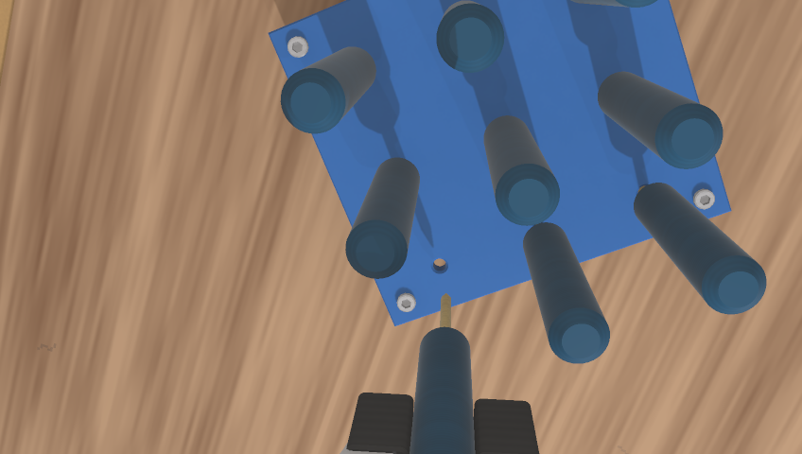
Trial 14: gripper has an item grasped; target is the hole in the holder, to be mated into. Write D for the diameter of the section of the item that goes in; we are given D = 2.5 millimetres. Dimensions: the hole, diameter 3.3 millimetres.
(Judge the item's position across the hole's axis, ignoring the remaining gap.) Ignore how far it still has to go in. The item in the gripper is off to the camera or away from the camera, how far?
Away from the camera, 5 mm.

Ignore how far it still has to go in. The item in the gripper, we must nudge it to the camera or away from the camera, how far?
To the camera, 5 mm.

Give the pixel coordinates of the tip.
x=446, y=293

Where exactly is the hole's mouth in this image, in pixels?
x=439, y=265

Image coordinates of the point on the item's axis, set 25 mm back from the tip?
x=445, y=338

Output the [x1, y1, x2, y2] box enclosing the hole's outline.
[433, 259, 446, 271]

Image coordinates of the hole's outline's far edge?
x=439, y=271

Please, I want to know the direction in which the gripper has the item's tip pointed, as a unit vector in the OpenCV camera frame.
[0.06, -0.28, 0.96]

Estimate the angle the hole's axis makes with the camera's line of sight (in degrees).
20

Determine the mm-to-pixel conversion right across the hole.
4.0

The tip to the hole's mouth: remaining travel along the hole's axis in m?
0.007 m

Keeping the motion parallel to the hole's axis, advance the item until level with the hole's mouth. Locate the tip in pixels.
x=446, y=282
